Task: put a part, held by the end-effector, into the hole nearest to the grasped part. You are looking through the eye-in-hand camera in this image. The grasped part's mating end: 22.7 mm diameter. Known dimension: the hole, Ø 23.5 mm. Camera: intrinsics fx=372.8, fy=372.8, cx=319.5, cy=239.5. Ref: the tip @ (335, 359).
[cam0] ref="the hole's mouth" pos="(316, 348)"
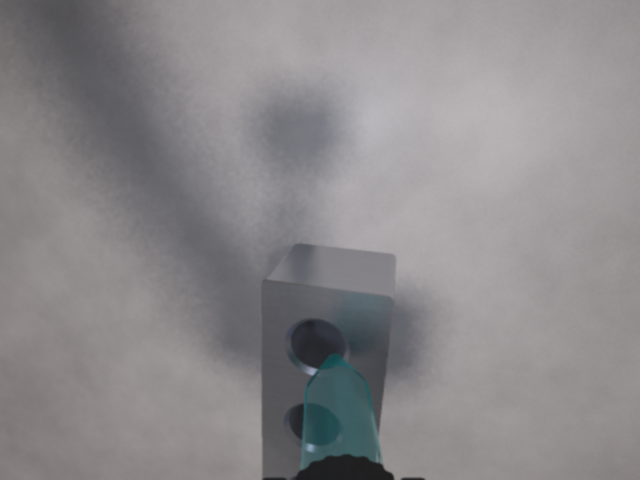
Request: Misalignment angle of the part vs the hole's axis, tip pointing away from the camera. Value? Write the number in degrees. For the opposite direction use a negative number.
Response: 5
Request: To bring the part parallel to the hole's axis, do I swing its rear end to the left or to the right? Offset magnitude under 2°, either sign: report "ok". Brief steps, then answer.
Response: Tip at (335, 359)
50 mm back along its center line: (342, 467)
If it were straight, that would be at (303, 466)
The difference has a component of 36.2 px to the right
At about 3.68 px/mm, that's 36.2 / 3.68 = 9.8 mm
Its rear end leans asin(9.8 / 50) = 11° that way, so its tip points to the left
Answer: Left
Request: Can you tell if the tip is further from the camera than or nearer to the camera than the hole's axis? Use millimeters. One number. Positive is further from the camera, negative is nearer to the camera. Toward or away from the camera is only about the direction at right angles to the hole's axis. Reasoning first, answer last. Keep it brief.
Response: Tip at (335, 359), hole at (316, 348)
Gap along the axis ≈ 2.3 mm
Pushed straight in, it lands at (335, 356)
Its miss has a component of 1.1 px further from the camera
Scale that way ≈ 2.05 px/mm
Offset = 1.1 / 2.05 = 0.5 mm
Answer: 0.5
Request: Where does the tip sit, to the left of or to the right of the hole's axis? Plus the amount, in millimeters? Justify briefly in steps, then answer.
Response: Tip at (335, 359), hole at (316, 348)
Gap along the axis ≈ 2.3 mm
Pushed straight in, it lands at (335, 356)
Its miss has a component of 20.9 px to the right
Scale that way ≈ 2.45 px/mm
Offset = 20.9 / 2.45 = 8.5 mm
Answer: 8.5 mm right
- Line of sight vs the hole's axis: 36°
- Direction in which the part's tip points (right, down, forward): [0.00, -0.28, 0.96]
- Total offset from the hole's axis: 8.5 mm
